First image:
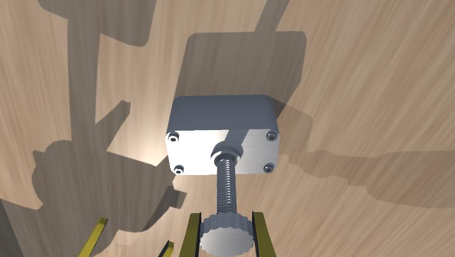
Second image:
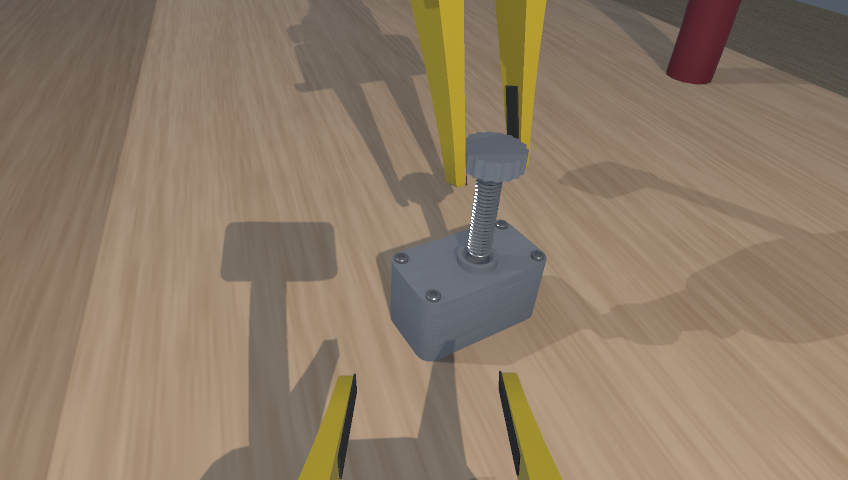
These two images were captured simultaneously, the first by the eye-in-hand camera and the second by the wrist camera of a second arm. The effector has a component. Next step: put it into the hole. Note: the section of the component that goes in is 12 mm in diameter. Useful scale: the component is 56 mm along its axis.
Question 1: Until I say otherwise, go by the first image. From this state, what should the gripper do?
It's lined up and straight, so slide it straight in.
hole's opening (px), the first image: [225, 161]
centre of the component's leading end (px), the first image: [225, 164]
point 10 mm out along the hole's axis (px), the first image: [225, 172]
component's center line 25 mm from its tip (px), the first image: [226, 195]
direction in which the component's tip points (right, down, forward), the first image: [-0.01, -0.63, 0.77]
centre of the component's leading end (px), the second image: [478, 250]
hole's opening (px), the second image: [477, 254]
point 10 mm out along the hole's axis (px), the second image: [480, 238]
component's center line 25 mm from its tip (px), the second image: [485, 207]
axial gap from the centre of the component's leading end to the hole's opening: 2.6 mm
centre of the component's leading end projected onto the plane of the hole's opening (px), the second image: [478, 254]
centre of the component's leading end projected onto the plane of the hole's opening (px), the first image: [225, 161]
